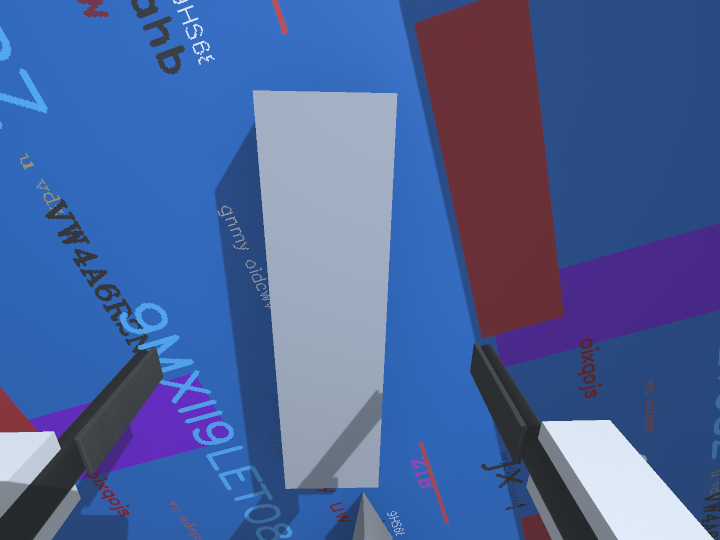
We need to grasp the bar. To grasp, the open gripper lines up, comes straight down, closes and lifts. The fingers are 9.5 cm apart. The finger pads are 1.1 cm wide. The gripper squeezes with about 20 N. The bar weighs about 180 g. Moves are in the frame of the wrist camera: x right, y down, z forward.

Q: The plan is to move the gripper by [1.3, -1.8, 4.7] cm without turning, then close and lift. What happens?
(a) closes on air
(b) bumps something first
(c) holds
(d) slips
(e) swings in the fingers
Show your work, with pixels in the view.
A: Open fingertips: [250, 292] and [469, 290]
Their height above the table: 0.7 cm
Way in: clear.
The fingers overlap it by 2.0 cm from their tips.
Width at the pads: 4.3 cm
Once gripped, the pads press on it head-on.
Weight: about 180 g
Center of mass: [331, 316], 0.8 cm horizontally from the middle of where it's gripped
The pads can hold that.
Answer: c

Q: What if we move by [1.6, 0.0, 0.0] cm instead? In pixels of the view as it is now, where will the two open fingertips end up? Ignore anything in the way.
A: [214, 362] and [524, 357]

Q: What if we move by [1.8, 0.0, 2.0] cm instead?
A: [240, 348] and [504, 344]

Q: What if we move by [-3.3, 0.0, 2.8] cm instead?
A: [113, 343] and [364, 340]
